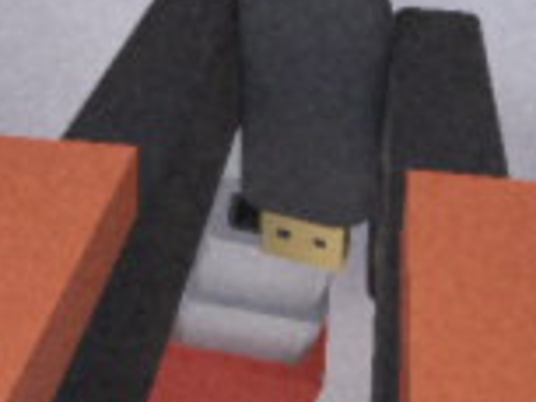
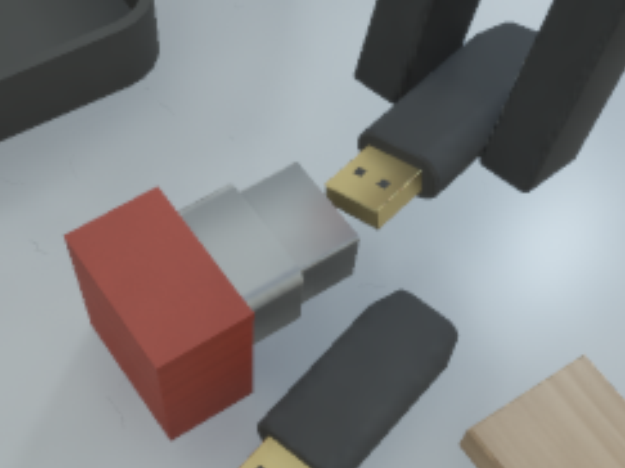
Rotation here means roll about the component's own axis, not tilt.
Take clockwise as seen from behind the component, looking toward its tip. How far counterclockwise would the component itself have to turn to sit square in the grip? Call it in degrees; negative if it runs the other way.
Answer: 11.9
